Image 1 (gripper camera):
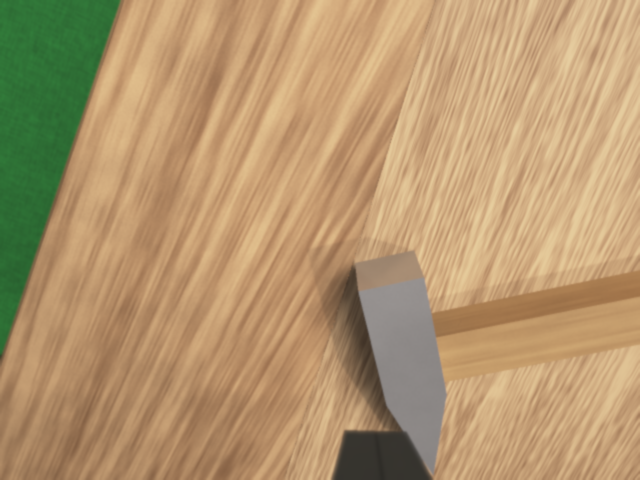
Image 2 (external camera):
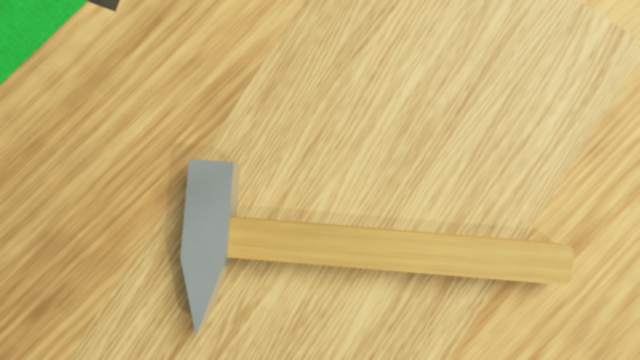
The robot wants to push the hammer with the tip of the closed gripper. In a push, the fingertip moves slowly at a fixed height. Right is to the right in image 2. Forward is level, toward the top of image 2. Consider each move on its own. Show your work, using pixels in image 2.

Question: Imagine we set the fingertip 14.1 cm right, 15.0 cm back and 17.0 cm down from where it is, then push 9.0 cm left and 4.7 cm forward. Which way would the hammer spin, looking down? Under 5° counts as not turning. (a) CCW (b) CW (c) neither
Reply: Center of mass: (232, 231)
Path: (403, 297) to (278, 230)
Looking along the push, its line passes 1.6 cm right of the center of mass.
Pushing on the right turns it counterclockwise.
Answer: a

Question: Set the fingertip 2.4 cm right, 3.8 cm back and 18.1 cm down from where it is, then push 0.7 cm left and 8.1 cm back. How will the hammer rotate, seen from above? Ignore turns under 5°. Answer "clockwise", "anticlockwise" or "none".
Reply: Center of mass: (232, 231)
Path: (243, 142) to (233, 252)
Looking along the push, its line passes 0.1 cm left of the center of mass.
That leaves almost no lever to turn it.
Answer: none

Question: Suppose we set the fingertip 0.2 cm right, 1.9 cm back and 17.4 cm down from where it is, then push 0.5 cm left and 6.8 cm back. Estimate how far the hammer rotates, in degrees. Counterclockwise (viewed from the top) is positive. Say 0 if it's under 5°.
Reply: Center of mass: (232, 231)
Path: (211, 115) to (203, 208)
Looking along the push, its line passes 2.3 cm right of the center of mass.
Pushing on the right turns it counterclockwise.
Answer: 15

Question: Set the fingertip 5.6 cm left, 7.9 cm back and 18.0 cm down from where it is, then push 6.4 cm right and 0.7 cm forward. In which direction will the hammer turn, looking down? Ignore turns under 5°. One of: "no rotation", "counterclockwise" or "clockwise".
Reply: Center of mass: (232, 231)
Path: (134, 198) to (220, 188)
Looking along the push, its line passes 3.2 cm left of the center of mass.
Pushing on the left turns it clockwise.
Answer: clockwise

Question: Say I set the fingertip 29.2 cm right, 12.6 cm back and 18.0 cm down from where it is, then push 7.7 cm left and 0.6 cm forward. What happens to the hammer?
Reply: Center of mass: (232, 231)
Path: (607, 262) to (503, 254)
Looking along the push, its line passes 0.1 cm left of the center of mass.
That leaves almost no lever to turn it.
Answer: It slides along with almost no turn.
